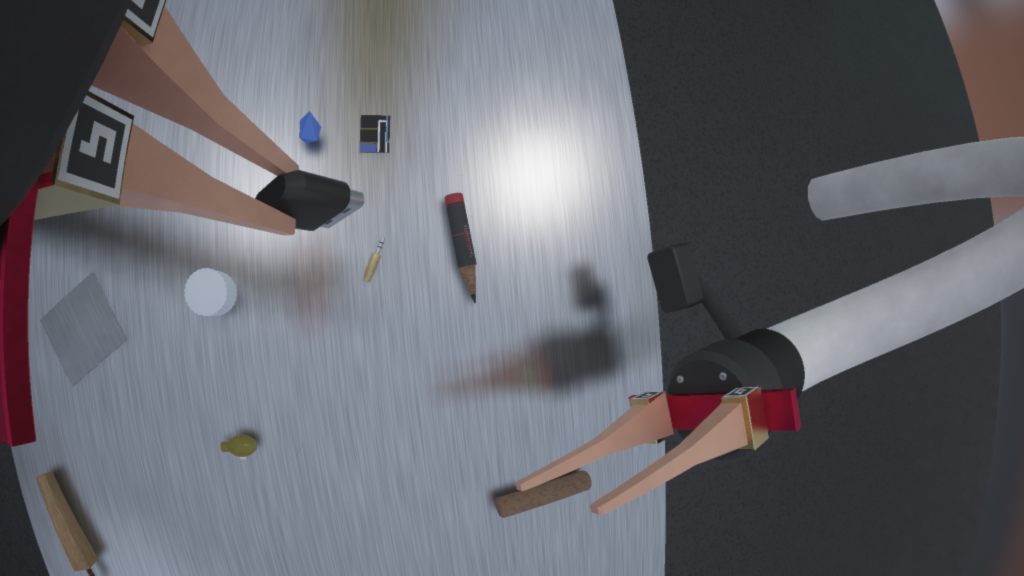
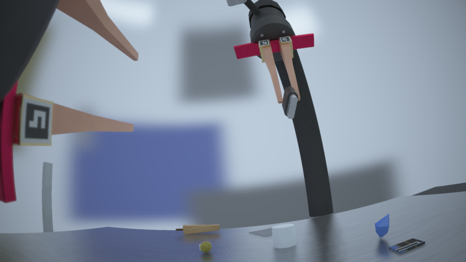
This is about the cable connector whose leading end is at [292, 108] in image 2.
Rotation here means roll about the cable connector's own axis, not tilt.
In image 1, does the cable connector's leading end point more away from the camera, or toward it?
Away

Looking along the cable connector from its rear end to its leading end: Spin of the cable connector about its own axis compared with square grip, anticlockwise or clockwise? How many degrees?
Anticlockwise, 18°

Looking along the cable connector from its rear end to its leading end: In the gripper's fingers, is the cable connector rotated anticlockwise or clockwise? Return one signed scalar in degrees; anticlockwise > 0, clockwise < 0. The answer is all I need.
18

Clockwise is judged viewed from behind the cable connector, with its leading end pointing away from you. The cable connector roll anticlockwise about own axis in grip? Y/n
Yes
